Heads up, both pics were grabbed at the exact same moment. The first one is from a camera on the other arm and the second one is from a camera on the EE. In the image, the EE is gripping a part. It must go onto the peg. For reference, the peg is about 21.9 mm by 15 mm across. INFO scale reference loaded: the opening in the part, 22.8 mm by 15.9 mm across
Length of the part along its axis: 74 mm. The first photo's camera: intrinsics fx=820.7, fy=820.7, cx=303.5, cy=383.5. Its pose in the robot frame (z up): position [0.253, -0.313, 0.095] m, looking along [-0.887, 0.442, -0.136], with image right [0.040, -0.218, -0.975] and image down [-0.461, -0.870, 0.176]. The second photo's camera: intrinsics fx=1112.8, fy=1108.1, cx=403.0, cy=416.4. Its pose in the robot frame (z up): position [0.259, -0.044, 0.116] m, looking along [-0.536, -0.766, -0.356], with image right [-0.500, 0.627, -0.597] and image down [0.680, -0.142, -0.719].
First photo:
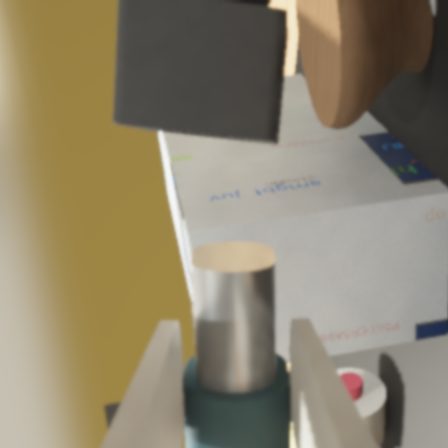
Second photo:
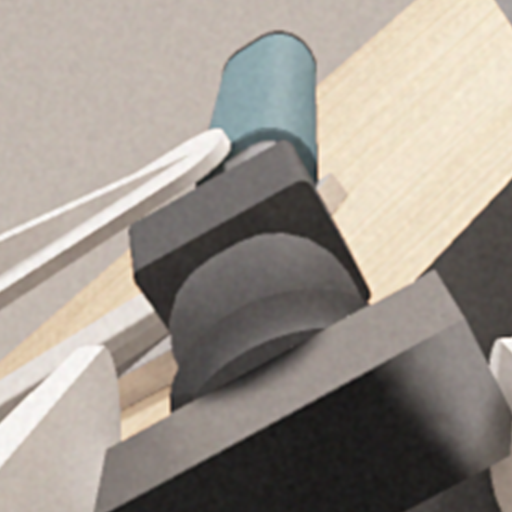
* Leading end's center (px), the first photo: [203, 135]
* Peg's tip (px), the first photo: [233, 255]
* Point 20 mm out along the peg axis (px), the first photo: [229, 141]
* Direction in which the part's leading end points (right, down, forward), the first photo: [-0.11, 0.96, 0.26]
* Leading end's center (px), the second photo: [242, 240]
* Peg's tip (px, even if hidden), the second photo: [252, 222]
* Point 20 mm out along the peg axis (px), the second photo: [247, 263]
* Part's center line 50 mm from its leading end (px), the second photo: [285, 382]
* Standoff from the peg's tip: 20.8 mm
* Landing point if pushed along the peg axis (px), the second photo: [247, 199]
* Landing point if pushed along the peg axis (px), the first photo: [208, 253]
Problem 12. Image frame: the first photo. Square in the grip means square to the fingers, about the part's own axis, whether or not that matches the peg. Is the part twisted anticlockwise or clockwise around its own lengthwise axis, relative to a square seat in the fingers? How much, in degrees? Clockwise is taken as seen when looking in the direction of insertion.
Anticlockwise, 27°
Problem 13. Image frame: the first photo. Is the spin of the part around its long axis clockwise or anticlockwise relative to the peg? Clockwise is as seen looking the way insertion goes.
Clockwise
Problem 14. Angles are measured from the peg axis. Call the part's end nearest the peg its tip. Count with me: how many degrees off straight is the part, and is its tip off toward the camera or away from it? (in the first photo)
7 degrees, toward the camera.
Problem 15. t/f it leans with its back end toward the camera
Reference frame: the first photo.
false
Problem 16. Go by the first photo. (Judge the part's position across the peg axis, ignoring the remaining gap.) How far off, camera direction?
1.9 mm too far from the camera.
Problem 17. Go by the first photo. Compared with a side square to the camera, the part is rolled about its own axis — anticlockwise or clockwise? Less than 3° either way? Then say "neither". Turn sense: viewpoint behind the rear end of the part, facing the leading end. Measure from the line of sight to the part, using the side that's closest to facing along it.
Clockwise
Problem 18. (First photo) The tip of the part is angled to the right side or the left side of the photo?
It is angled to the left side.
